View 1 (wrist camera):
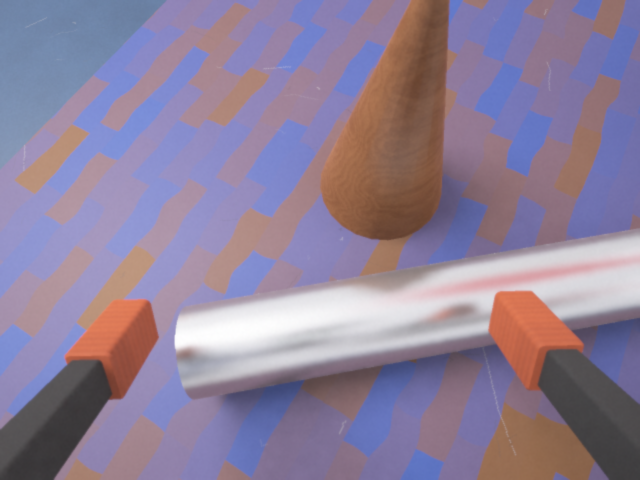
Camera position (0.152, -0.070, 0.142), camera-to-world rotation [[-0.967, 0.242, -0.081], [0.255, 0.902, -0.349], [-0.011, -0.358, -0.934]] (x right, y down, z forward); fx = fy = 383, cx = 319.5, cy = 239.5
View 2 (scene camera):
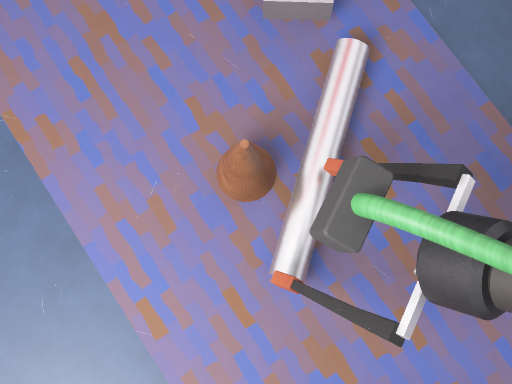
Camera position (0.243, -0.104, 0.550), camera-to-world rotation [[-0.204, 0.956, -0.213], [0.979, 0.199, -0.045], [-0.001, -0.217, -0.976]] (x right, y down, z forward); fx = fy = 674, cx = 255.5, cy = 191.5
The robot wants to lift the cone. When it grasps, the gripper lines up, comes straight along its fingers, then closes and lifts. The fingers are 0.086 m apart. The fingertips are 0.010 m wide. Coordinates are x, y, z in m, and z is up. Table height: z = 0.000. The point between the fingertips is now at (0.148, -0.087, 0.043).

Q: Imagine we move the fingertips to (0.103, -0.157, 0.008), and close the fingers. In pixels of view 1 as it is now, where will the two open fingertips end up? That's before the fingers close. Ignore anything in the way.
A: (279, 140) and (486, 135)

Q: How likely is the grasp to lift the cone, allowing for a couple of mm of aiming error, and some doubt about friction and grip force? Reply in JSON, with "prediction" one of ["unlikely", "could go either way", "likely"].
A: {"prediction": "likely"}

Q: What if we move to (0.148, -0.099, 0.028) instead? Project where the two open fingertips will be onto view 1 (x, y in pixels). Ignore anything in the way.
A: (172, 289) and (454, 283)

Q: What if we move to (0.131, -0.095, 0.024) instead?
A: (230, 290) and (504, 284)
